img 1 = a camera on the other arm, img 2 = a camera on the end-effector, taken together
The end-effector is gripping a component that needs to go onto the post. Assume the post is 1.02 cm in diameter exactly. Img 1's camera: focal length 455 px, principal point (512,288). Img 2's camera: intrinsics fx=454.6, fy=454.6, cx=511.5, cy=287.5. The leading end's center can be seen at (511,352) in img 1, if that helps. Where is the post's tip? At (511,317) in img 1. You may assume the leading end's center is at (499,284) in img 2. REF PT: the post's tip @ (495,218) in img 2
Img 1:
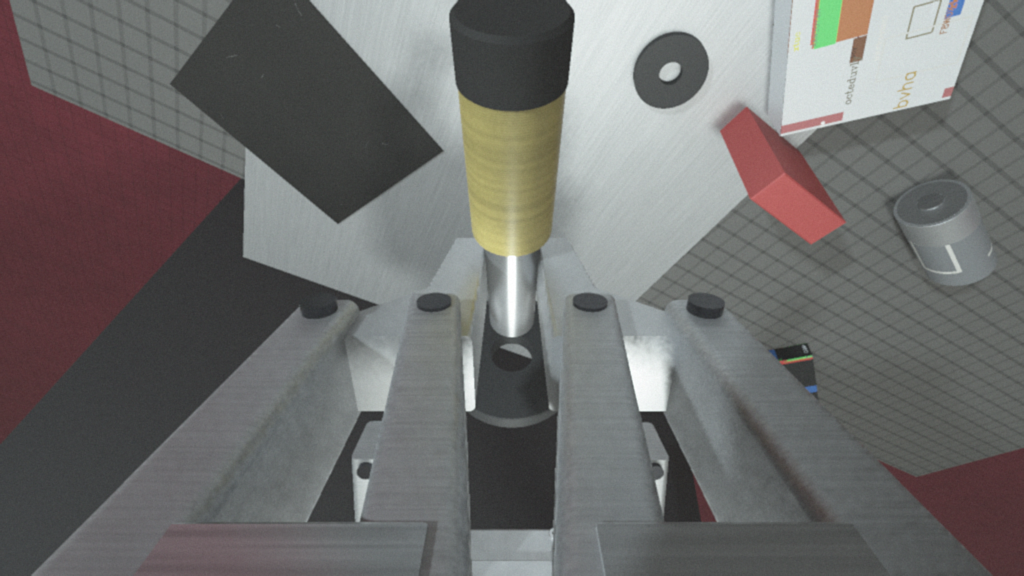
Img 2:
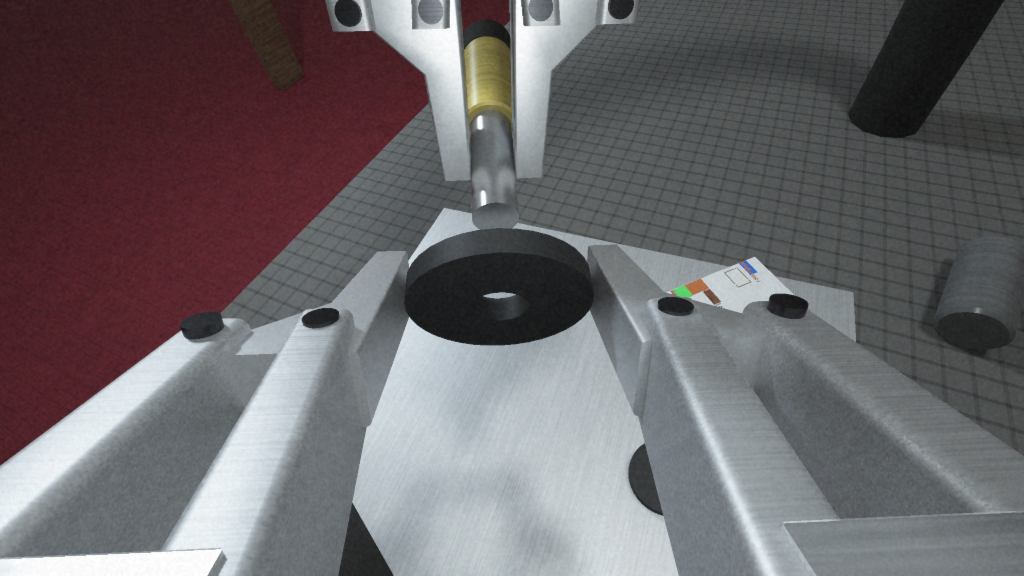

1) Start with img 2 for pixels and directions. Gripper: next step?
It's lined up and straight, so slide it straight on.
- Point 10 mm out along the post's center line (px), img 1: (511,339)
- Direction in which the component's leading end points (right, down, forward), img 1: [0.01, -0.60, -0.80]
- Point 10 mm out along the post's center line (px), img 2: (497,256)
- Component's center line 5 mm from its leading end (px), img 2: (500,306)
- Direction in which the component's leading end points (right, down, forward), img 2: [-0.05, -0.85, 0.52]
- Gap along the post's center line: 16.7 mm
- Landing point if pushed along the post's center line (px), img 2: (495,218)
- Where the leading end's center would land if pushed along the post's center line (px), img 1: (511,317)
